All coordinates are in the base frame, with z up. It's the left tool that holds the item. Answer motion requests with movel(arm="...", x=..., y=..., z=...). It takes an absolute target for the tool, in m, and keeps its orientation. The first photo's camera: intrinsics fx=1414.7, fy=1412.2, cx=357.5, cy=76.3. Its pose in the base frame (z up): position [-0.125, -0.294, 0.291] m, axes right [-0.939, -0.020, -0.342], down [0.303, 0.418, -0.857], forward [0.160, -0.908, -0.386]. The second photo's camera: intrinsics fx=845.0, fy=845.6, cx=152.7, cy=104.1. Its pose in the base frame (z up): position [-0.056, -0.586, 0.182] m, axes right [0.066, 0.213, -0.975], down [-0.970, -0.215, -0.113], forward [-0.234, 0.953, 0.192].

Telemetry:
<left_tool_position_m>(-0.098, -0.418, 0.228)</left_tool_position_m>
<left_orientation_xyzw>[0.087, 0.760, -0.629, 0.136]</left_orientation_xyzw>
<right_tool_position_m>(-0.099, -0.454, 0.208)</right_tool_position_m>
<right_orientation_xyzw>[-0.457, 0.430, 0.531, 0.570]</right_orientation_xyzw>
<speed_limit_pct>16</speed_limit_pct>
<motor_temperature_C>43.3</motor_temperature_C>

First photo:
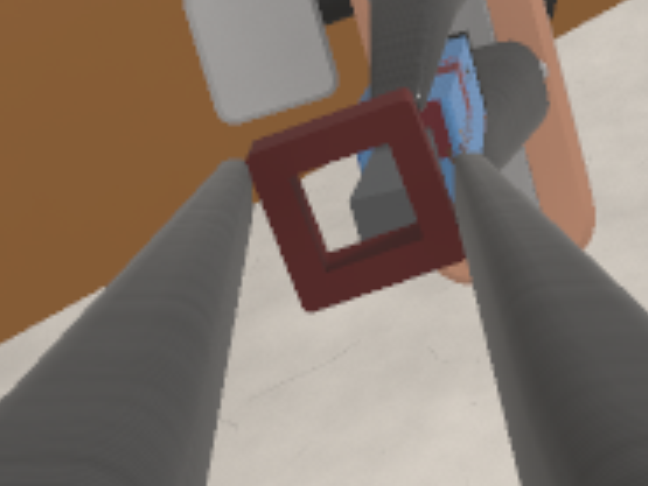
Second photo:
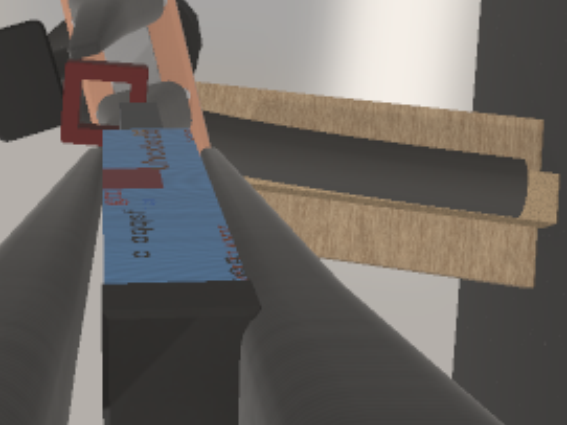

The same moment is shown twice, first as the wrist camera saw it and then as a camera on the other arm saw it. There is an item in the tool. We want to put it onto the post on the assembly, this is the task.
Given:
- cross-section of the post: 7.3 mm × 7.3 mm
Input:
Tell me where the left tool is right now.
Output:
(-0.098, -0.418, 0.228)
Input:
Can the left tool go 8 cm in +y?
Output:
movel(arm="left", x=-0.098, y=-0.338, z=0.228)
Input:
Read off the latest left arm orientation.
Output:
[0.087, 0.760, -0.629, 0.136]
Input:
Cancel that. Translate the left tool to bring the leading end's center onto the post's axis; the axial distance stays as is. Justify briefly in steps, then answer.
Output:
Now at (-0.098, -0.418, 0.228)
Move by (0.000, 0.002, -0.006)
x: -0.098 + 0.000 = -0.098
y: -0.418 + 0.002 = -0.416
z: 0.228 - 0.006 = 0.222
=> movel(arm="left", x=-0.098, y=-0.416, z=0.222)
